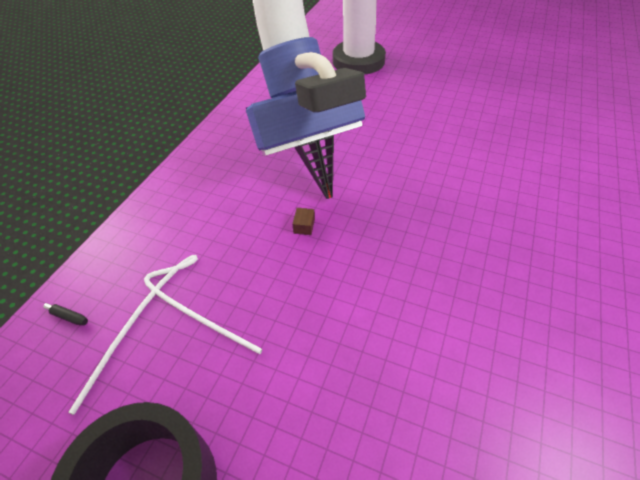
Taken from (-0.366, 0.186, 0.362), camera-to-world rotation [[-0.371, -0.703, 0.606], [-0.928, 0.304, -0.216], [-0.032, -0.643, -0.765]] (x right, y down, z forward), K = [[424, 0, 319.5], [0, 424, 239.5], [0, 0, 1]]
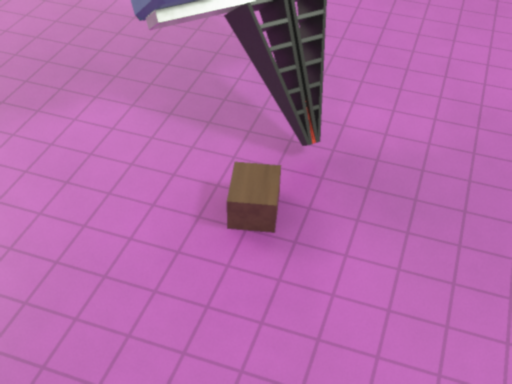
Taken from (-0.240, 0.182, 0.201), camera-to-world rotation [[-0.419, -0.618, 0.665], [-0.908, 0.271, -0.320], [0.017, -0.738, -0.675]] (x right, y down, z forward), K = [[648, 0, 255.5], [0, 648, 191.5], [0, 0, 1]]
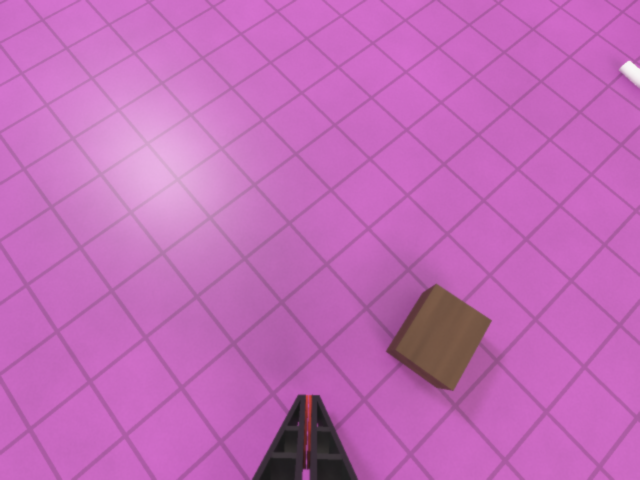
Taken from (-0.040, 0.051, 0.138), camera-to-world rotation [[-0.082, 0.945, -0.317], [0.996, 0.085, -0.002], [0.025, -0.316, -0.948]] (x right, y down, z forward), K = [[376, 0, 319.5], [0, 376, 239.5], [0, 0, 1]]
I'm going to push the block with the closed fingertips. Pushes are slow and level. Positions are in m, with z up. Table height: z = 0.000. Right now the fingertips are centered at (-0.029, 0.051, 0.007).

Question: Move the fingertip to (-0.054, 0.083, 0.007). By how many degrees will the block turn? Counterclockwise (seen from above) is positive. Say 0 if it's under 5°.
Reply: -17
